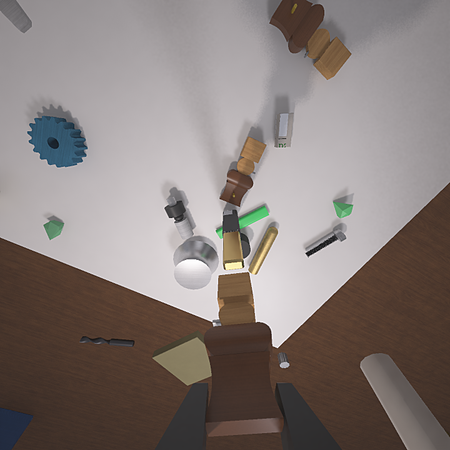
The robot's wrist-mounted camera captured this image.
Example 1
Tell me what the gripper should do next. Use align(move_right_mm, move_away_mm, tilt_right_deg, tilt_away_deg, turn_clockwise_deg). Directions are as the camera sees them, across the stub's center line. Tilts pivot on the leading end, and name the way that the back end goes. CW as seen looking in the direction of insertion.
align(-0.1, 0.1, 0, 0, 0)

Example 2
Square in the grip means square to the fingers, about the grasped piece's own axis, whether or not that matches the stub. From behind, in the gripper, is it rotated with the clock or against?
against

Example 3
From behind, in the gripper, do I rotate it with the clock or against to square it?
with
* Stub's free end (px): [233, 265]
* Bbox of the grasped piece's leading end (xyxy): [218, 271, 250, 290]
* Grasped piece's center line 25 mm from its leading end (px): [236, 306]
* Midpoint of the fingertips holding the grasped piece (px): [241, 387]
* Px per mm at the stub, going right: 1.1
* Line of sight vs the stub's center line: 36 deg
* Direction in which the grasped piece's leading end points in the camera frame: [0.00, -0.42, 0.91]
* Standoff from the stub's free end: 20.7 mm
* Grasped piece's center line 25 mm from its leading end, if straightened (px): [236, 306]
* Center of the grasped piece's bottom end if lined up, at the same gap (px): [234, 281]
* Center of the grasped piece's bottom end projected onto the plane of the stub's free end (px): [233, 265]
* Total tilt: 0 deg
